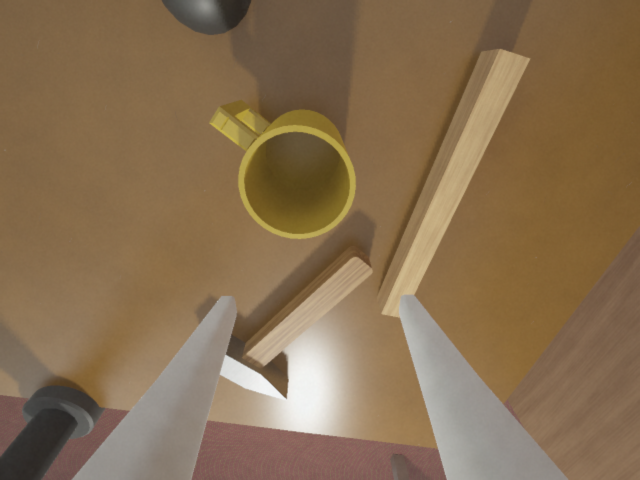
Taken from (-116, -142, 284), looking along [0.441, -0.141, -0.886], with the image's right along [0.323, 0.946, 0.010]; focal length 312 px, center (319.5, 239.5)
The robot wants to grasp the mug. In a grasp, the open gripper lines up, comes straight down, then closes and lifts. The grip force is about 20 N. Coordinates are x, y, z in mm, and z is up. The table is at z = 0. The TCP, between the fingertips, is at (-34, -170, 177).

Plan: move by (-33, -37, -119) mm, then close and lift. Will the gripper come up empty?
No.

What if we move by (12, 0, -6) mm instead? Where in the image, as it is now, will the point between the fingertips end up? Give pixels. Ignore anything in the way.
(326, 314)

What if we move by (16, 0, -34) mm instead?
(327, 285)

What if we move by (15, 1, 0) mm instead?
(331, 328)

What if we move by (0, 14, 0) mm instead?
(349, 295)

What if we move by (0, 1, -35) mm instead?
(318, 261)

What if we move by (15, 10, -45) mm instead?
(342, 268)

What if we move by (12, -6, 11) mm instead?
(314, 347)

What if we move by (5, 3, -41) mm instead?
(325, 262)
